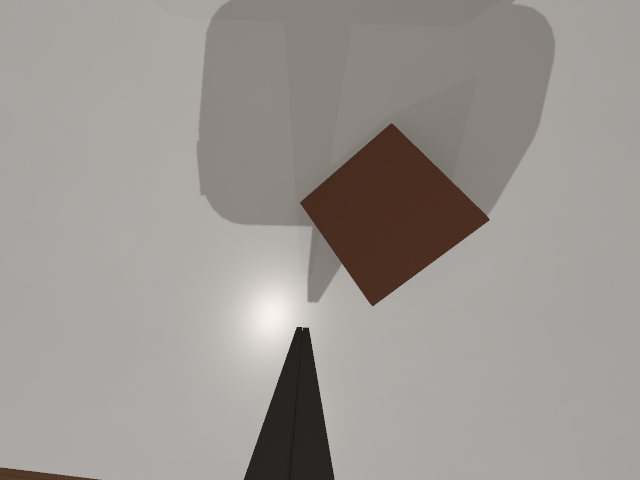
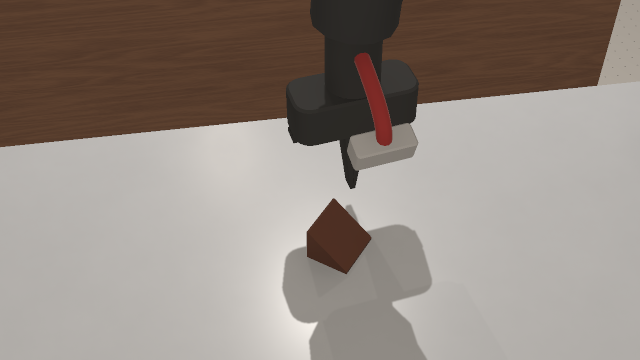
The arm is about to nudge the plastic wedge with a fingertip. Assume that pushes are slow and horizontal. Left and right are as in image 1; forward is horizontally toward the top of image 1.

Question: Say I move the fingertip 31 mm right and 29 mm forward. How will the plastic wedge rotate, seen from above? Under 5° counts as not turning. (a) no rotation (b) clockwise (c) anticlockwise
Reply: c

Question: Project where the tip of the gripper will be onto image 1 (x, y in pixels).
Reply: (374, 280)

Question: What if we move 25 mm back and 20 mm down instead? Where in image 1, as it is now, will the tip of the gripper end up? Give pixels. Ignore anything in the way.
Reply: (305, 357)

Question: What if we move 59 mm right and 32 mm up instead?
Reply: (468, 395)
